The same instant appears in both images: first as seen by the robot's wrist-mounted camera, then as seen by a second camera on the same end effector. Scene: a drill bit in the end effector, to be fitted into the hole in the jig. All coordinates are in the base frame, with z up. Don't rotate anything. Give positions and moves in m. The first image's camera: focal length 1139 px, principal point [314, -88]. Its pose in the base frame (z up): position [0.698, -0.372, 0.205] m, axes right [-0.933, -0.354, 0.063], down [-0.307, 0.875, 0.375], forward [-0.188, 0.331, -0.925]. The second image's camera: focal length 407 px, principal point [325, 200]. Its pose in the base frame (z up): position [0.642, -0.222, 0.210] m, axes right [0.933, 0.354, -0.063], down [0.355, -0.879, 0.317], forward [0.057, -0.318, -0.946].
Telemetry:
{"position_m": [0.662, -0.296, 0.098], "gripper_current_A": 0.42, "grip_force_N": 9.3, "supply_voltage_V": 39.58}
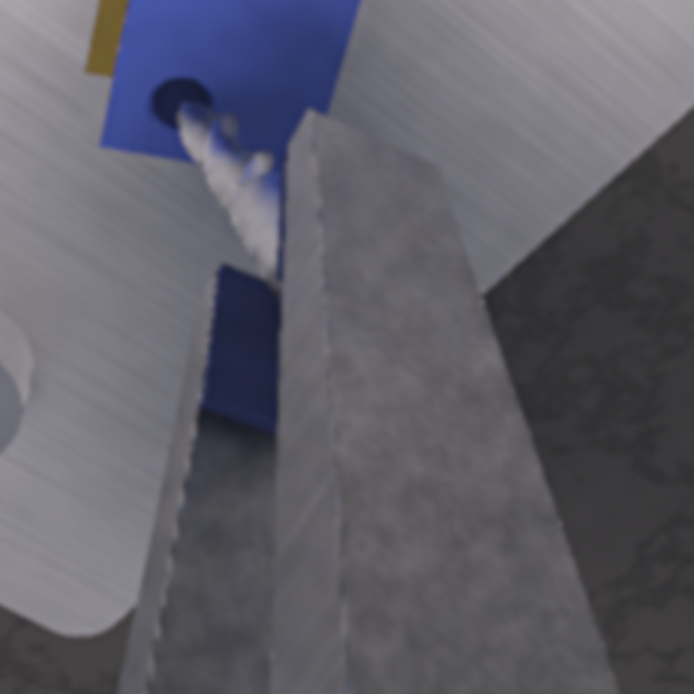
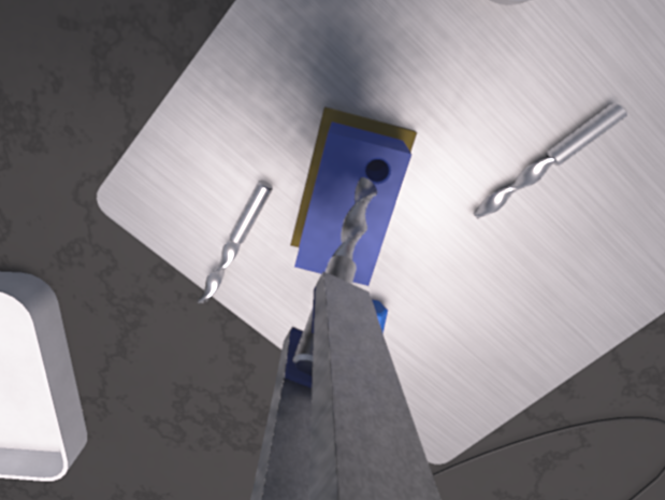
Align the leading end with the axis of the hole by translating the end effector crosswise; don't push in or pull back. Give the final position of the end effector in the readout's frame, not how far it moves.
[0.665, -0.291, 0.098]

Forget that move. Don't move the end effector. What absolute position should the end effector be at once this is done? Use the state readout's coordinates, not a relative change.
[0.662, -0.296, 0.098]
